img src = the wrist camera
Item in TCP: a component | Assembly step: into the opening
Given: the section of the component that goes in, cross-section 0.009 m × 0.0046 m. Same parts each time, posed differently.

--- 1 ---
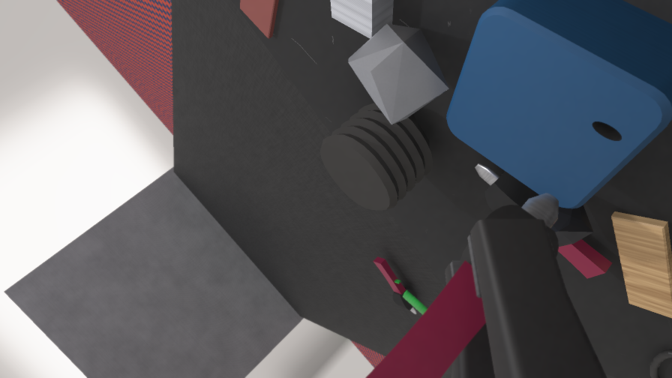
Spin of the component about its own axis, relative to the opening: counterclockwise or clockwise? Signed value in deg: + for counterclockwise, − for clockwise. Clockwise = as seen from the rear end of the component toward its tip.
0.0
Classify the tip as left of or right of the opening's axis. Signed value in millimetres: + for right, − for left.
0.0
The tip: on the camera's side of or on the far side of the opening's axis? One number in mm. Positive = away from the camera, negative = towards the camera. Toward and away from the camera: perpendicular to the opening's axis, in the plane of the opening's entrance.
0.0
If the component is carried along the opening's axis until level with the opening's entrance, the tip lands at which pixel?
(606, 131)
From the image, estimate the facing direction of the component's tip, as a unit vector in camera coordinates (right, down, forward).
[0.70, -0.63, 0.35]

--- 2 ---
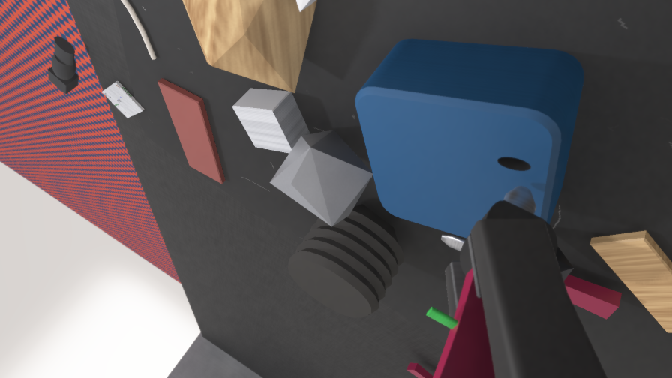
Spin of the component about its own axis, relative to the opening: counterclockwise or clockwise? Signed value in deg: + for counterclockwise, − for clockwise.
-22.9
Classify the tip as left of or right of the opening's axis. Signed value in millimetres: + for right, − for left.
5.2
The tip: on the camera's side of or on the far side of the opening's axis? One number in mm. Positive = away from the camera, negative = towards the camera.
6.1
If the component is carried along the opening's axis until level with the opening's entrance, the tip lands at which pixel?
(526, 183)
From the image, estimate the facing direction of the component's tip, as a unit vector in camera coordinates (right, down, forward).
[0.46, -0.68, 0.57]

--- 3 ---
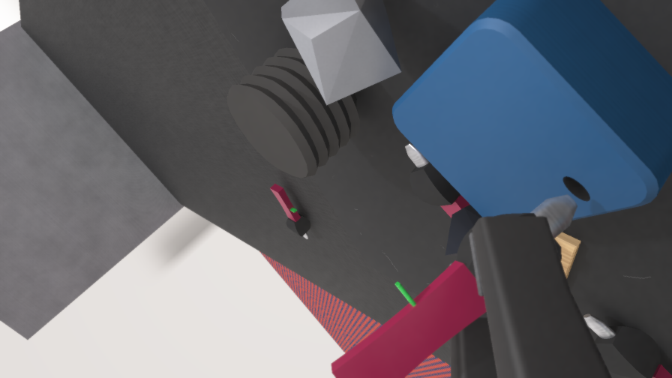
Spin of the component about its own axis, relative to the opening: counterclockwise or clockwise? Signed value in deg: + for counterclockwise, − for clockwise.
1.5
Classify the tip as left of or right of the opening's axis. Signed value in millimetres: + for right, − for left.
0.8
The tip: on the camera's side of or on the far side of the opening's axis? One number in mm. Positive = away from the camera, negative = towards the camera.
-2.0
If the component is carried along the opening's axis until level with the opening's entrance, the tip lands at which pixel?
(582, 186)
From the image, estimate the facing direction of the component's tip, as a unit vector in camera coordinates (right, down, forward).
[0.78, -0.62, 0.07]
